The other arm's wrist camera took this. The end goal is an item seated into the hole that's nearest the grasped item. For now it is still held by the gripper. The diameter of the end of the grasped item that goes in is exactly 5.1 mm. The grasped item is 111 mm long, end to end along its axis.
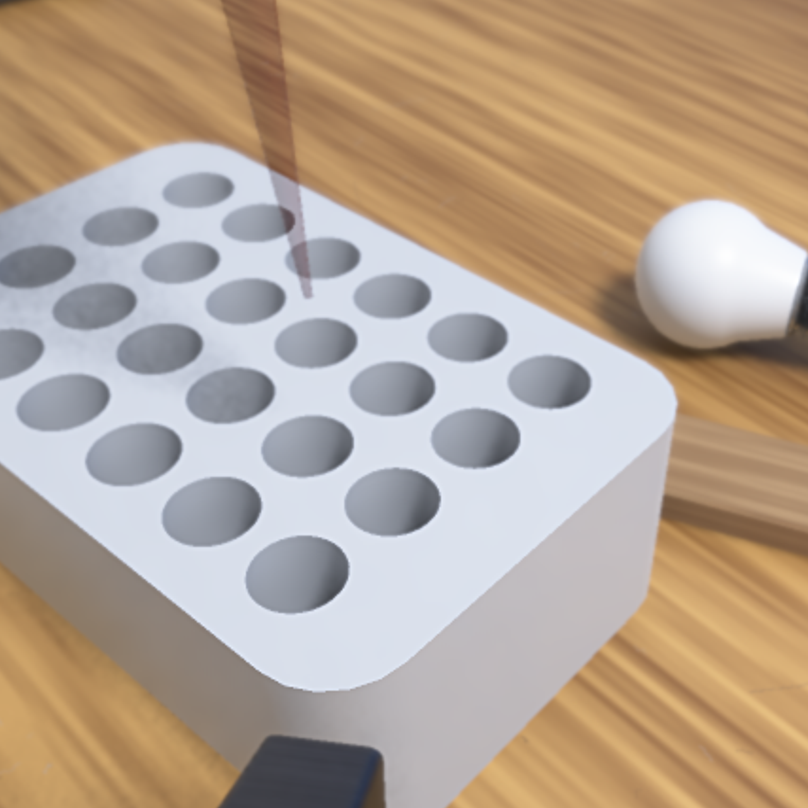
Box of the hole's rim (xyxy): [261, 415, 353, 477]
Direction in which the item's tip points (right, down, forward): [-0.04, 0.59, 0.81]
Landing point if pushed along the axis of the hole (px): (336, 455)
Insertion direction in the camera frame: [-0.04, 0.67, 0.74]
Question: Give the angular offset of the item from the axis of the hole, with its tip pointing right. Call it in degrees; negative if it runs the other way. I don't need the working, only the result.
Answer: 1
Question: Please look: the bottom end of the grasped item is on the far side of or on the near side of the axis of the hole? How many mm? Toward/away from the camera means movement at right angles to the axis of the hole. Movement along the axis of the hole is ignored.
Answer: Near side, 3 mm
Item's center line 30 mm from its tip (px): (256, 38)
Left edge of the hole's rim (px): (261, 452)
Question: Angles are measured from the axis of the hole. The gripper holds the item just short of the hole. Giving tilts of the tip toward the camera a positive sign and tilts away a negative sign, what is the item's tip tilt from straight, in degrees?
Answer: -6°
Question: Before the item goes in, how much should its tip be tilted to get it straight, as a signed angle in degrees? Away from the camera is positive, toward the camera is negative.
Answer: -6°
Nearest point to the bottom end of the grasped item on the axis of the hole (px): (275, 286)
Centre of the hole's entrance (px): (308, 445)
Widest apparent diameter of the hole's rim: 93 px
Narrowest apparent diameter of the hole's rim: 61 px
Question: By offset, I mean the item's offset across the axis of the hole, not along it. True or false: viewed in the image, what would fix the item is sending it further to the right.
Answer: False
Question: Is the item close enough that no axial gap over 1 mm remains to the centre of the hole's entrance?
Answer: No
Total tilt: 6 degrees
